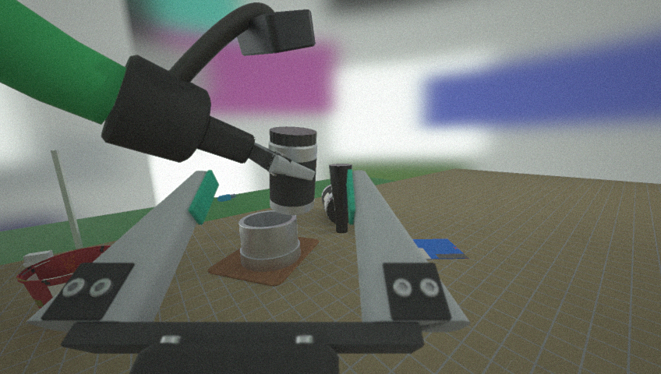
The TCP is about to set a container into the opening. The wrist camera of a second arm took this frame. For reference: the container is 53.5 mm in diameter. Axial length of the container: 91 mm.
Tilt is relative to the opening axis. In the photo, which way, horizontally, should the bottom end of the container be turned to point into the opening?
Right
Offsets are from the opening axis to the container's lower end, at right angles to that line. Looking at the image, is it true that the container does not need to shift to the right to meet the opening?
Yes
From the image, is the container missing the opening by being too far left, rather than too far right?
No
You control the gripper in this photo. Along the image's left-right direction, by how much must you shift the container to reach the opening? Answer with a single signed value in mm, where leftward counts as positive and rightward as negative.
+29.2 mm
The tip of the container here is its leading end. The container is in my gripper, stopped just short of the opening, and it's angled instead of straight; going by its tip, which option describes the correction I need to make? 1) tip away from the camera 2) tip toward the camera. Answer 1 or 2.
2
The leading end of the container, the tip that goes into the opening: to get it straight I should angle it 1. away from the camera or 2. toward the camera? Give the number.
2
